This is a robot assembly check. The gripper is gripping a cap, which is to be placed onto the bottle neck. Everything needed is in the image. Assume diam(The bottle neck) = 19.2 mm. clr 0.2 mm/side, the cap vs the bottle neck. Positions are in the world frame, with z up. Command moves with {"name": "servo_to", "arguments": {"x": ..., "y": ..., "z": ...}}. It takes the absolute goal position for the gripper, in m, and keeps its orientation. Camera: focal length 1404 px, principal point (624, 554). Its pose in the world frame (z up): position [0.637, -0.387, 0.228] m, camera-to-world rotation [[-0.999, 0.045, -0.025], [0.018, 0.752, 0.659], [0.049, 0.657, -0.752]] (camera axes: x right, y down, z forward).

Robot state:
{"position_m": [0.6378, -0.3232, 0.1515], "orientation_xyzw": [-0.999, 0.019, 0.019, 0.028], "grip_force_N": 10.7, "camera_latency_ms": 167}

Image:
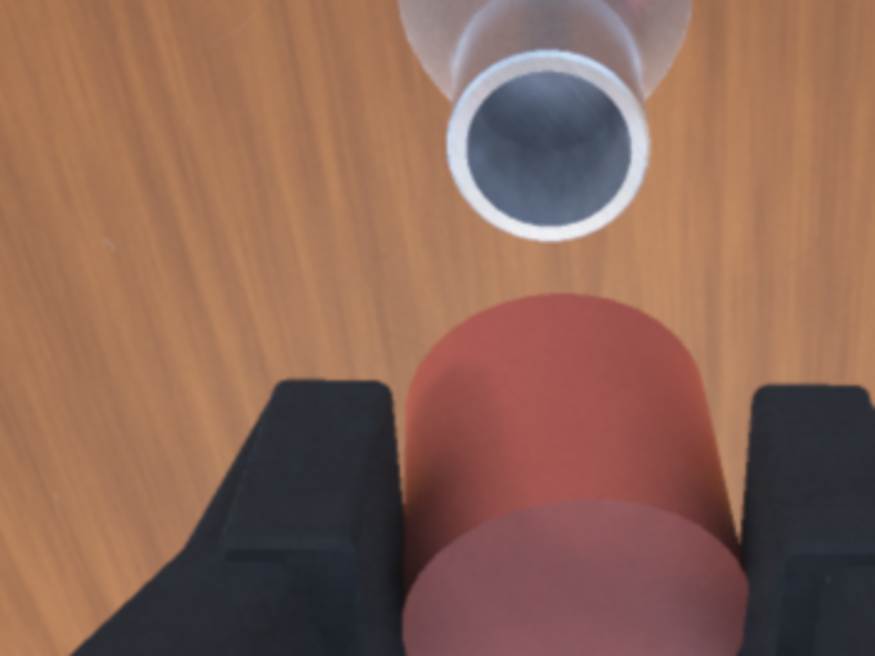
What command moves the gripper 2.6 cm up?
{"name": "servo_to", "arguments": {"x": 0.6378, "y": -0.3232, "z": 0.1775}}
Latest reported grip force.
10.7 N
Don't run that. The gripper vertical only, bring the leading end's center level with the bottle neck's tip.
{"name": "servo_to", "arguments": {"x": 0.6378, "y": -0.3232, "z": 0.1169}}
